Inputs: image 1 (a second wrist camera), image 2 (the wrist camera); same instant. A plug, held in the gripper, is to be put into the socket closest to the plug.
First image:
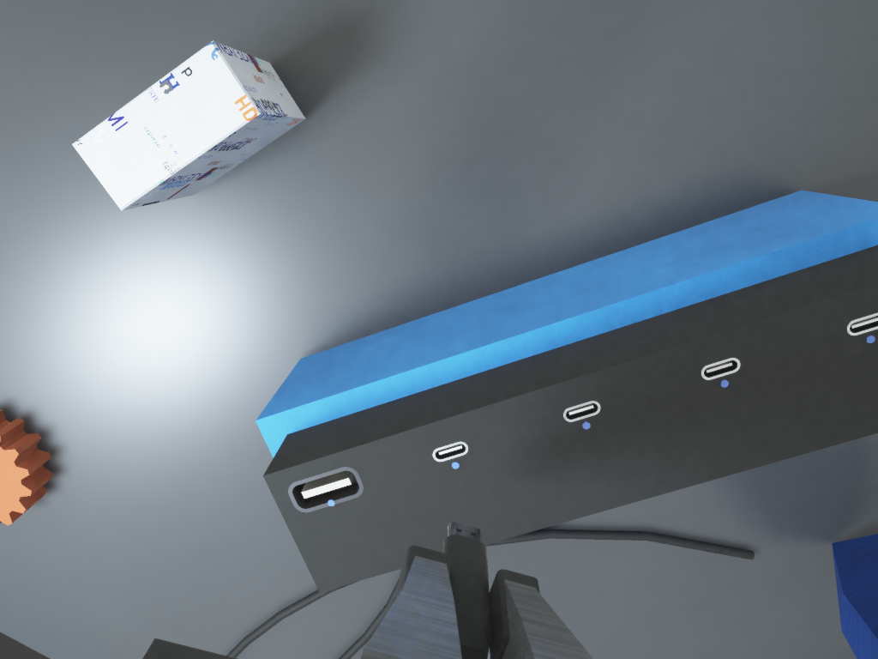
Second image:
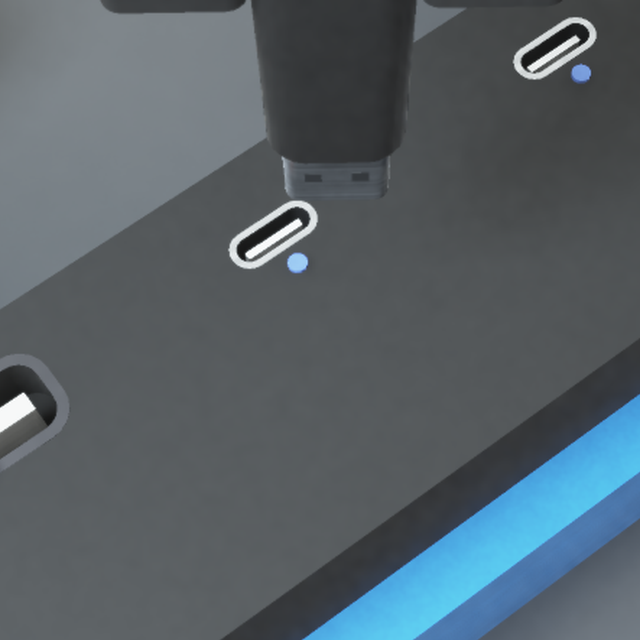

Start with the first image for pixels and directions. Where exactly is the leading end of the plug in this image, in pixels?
(464, 528)
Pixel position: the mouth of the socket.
(450, 451)
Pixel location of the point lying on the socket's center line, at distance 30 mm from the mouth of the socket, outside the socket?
(448, 514)
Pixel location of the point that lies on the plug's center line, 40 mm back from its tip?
(465, 655)
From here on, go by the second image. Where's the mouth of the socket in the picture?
(273, 234)
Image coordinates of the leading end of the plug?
(336, 188)
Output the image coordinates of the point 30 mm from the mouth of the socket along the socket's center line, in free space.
(246, 13)
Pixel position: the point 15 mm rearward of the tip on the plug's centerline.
(334, 56)
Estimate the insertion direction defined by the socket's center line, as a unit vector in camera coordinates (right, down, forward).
[0.02, 0.25, 0.97]
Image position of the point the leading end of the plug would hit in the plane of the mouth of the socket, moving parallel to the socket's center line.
(338, 310)
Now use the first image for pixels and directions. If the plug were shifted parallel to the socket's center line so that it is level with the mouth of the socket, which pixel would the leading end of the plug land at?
(464, 484)
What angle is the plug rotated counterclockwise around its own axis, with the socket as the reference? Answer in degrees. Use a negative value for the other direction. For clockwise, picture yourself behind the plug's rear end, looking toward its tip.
-36
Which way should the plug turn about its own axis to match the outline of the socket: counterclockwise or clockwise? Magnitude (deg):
counterclockwise, 36°
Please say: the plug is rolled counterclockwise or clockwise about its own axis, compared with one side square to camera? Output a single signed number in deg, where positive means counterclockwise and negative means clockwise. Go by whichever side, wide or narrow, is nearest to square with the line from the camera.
-17
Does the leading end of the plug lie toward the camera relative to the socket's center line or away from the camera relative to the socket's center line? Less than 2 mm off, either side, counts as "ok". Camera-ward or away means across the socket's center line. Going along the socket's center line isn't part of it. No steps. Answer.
away
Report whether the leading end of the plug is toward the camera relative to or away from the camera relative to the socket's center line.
away
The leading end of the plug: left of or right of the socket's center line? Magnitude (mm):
right, 3.9 mm
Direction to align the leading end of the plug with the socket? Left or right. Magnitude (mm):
left, 3.9 mm
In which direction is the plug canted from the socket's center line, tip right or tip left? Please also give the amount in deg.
0°
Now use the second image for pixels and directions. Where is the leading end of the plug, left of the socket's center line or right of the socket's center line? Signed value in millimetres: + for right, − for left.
6.0
